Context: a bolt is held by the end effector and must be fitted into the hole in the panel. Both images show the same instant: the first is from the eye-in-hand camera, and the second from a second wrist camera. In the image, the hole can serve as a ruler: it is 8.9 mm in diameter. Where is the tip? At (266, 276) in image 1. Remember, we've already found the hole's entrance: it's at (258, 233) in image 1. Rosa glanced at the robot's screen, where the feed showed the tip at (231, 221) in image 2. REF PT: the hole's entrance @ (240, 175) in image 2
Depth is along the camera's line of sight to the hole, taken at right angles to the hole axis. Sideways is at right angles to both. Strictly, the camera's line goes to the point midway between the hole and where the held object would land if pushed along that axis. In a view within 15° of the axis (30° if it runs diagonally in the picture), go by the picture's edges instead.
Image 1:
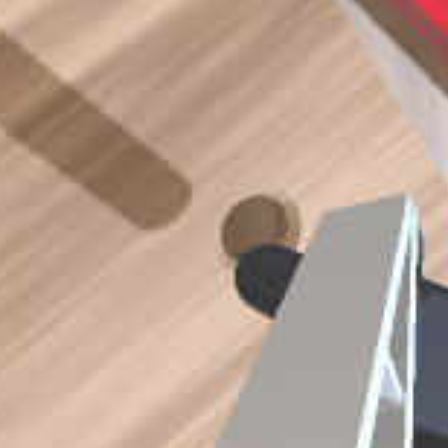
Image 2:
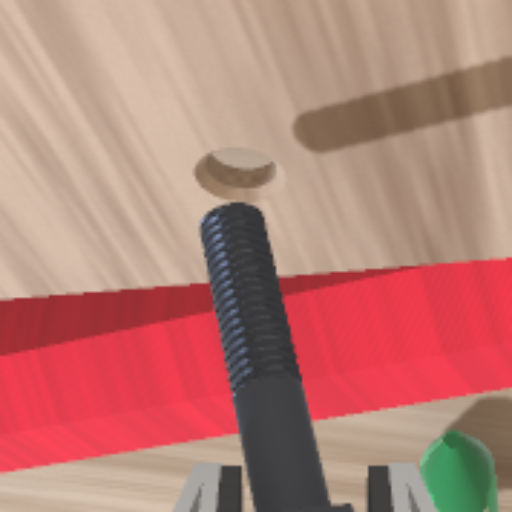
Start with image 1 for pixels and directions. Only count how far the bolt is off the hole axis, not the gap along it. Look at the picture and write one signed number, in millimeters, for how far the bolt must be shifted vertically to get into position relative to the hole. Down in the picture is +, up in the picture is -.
-3 mm
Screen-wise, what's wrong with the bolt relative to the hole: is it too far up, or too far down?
It's too far down on the screen.
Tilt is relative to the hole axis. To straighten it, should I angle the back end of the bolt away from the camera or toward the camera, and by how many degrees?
Away from the camera, 15 degrees
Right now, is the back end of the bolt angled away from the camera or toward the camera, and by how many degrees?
Toward the camera, 15 degrees
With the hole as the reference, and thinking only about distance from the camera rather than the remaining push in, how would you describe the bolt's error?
Closer to the camera than the target
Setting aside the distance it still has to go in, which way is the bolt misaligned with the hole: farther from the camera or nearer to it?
Nearer
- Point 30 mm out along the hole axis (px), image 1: (382, 334)
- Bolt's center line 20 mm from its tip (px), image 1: (329, 308)
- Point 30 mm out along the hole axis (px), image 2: (216, 395)
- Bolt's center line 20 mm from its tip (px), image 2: (262, 368)
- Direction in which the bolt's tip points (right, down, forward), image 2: [-0.20, -0.79, 0.57]
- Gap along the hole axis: 9 mm
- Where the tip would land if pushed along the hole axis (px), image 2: (238, 158)
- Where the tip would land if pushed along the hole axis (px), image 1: (233, 247)
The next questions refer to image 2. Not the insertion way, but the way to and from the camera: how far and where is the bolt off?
4 mm too close to the camera
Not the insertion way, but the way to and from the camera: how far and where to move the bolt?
4 mm farther from the camera
